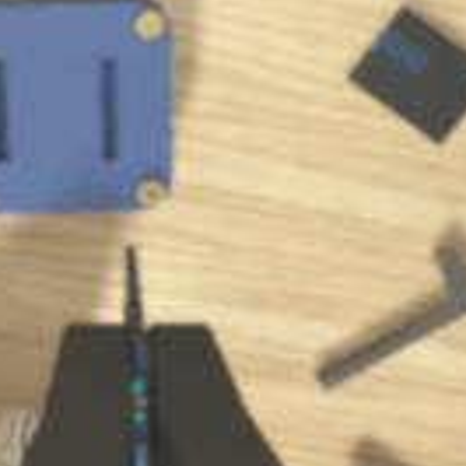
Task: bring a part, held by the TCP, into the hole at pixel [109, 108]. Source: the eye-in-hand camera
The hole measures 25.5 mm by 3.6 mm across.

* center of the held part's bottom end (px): (129, 309)
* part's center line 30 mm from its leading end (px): (138, 414)
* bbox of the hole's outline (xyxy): [100, 57, 117, 159]
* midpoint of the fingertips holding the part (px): (136, 390)
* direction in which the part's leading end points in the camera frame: [0.00, -0.28, 0.96]
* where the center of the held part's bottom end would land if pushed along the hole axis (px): (117, 175)
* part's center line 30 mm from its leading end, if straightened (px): (138, 406)

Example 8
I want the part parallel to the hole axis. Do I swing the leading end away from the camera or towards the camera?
away

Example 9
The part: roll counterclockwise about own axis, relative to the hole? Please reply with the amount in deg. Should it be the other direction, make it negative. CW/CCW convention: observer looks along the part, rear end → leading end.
-1

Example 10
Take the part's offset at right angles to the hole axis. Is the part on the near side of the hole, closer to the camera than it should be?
No

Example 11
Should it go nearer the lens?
Yes
